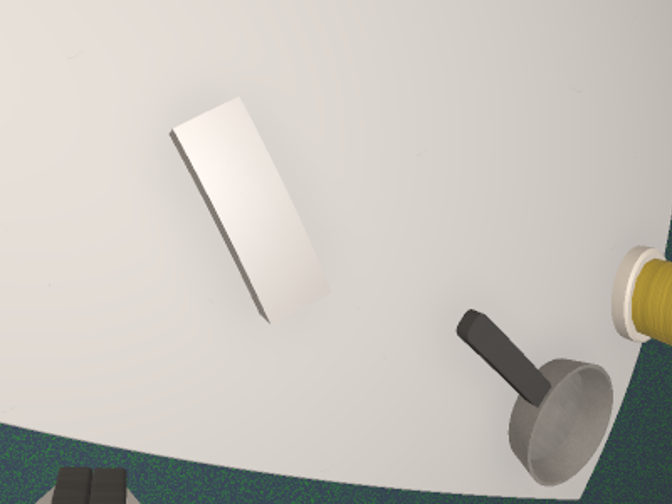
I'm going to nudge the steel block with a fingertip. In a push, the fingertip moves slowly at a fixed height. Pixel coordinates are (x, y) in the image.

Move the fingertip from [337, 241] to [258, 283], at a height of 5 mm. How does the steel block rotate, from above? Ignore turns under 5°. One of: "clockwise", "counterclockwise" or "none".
clockwise

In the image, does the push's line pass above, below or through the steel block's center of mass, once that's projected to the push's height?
Below it

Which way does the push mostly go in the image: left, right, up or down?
left
